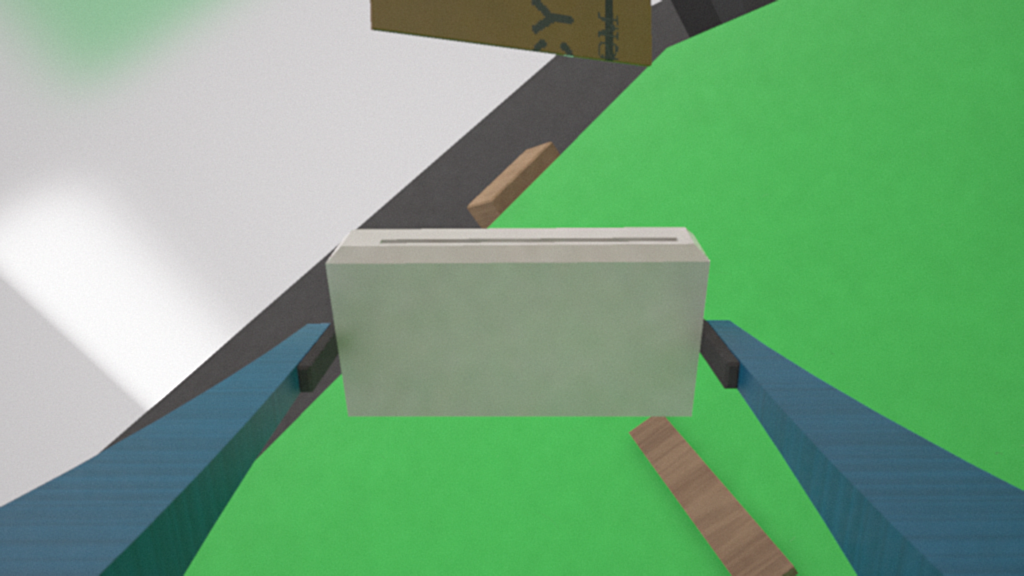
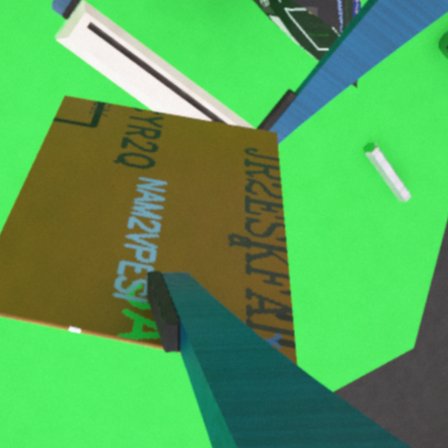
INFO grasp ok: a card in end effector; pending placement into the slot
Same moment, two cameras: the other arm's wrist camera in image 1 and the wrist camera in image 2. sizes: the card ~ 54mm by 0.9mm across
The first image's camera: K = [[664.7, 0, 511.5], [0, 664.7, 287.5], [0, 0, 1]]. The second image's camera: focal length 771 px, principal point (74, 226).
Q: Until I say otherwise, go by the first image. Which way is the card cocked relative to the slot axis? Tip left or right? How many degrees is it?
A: 0°

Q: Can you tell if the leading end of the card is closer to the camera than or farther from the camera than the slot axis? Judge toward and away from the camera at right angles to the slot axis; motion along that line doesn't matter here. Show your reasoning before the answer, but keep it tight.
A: Tip at (525, 50), slot at (528, 240)
Gap along the axis ≈ 32.7 mm
Pushed straight in, it lands at (526, 227)
Its miss has a component of 12.4 px farther from the camera
Scale that way ≈ 1.86 px/mm
Offset = 12.4 / 1.86 = 6.7 mm
Answer: Farther

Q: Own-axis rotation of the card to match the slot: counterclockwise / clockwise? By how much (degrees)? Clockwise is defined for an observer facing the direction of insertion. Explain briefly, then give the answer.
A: Across its tip, its midline runs from (379, 30) to (644, 66)
Matched to the slot, that would run from (378, 53) to (673, 46)
So it's rolled about 28° counterclockwise
Answer: Clockwise, 28°

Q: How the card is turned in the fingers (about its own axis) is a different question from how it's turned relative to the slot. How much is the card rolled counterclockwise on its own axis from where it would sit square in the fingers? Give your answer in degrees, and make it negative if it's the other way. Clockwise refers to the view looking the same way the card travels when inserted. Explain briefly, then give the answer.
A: Across its tip, its midline runs from (379, 30) to (644, 66)
Square in the fingers, that would run from (387, 24) to (633, 70)
So it's rolled about 7° clockwise
Answer: -7

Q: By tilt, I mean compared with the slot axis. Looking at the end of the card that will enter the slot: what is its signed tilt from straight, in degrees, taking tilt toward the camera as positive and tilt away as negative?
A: 22°

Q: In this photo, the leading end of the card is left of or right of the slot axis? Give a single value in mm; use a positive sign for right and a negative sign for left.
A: -0.3
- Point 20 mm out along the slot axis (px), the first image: (527, 132)
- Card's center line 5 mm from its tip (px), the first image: (524, 20)
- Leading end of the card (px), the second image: (169, 114)
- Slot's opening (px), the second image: (165, 81)
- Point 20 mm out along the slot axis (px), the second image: (176, 87)
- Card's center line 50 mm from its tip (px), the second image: (150, 221)
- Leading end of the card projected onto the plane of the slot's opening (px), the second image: (152, 100)
